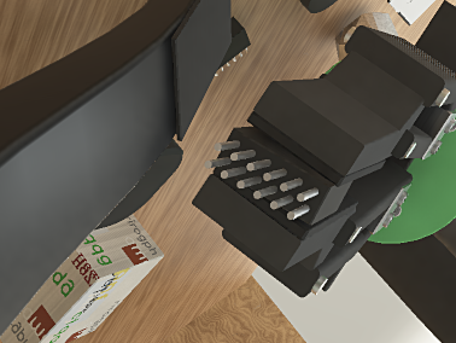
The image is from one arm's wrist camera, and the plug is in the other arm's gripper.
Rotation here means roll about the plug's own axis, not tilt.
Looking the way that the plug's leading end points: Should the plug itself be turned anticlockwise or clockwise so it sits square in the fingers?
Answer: Anticlockwise

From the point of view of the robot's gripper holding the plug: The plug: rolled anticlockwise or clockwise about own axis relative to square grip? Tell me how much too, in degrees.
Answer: 5° clockwise

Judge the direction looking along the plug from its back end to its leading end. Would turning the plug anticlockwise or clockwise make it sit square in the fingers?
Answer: Anticlockwise

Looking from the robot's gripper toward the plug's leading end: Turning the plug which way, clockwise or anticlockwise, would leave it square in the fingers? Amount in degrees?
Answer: 5° anticlockwise
